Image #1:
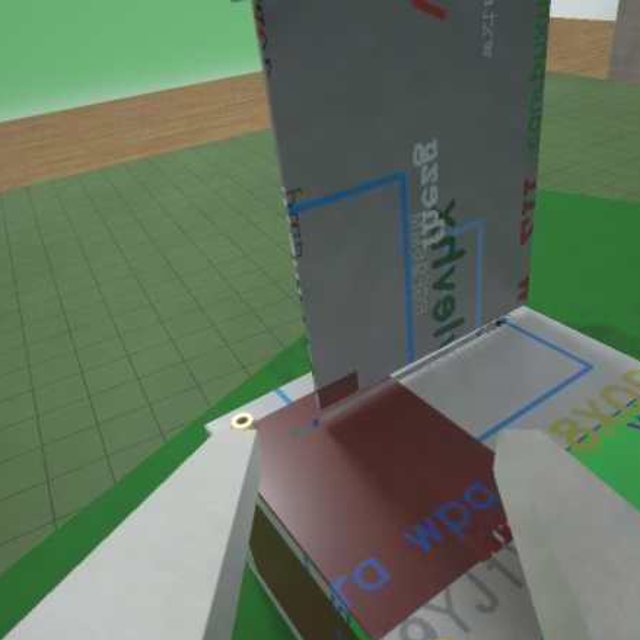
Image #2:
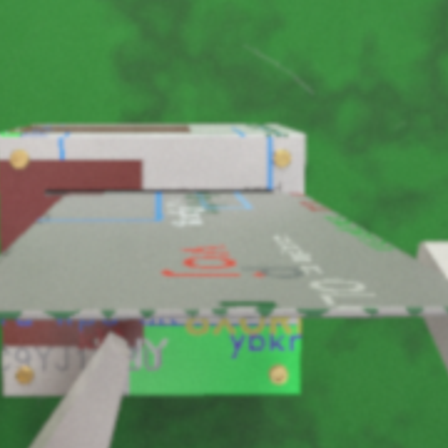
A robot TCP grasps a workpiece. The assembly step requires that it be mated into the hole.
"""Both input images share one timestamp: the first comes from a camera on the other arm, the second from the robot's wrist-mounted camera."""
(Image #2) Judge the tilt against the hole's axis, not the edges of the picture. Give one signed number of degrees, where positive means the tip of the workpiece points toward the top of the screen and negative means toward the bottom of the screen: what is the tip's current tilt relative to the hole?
-2
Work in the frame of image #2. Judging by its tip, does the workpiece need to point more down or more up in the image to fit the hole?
up
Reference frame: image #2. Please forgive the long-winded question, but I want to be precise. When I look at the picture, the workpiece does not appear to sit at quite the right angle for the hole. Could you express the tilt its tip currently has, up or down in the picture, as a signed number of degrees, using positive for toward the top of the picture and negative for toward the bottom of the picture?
-2°
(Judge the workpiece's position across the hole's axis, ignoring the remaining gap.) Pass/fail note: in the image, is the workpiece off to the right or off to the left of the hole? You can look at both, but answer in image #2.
Off to the right
